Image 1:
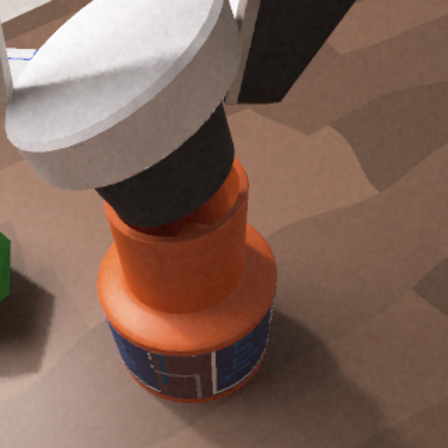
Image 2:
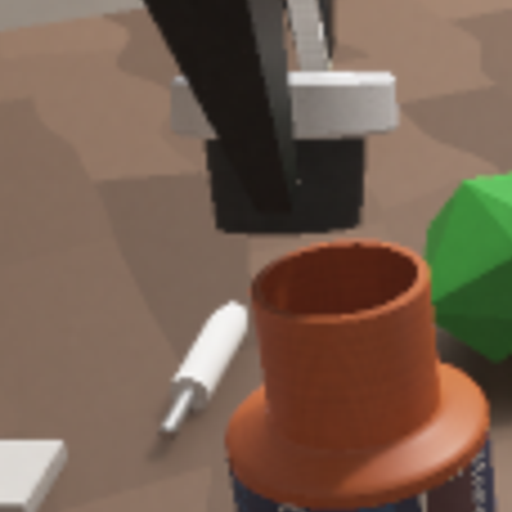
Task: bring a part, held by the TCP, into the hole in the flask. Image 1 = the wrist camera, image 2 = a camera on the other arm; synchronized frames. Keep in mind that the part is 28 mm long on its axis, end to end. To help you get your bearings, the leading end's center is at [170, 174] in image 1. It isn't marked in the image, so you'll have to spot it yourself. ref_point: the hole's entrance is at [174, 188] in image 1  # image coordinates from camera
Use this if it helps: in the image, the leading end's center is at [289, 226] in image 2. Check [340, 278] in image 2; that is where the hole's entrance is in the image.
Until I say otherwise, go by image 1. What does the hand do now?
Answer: Tilt the part's upper end 18.7° right, pivoting on its leading end. Move the part 8.3 mm away from the camera. Then guide it straight in.
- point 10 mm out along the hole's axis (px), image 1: [170, 153]
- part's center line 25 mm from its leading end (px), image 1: [108, 66]
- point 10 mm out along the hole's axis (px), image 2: [334, 231]
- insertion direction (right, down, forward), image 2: [0.02, 0.89, 0.46]
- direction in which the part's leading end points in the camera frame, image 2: [0.00, 0.99, 0.15]
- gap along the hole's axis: 11.4 mm
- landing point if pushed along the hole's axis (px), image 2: [296, 279]
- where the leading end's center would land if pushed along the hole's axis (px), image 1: [175, 214]
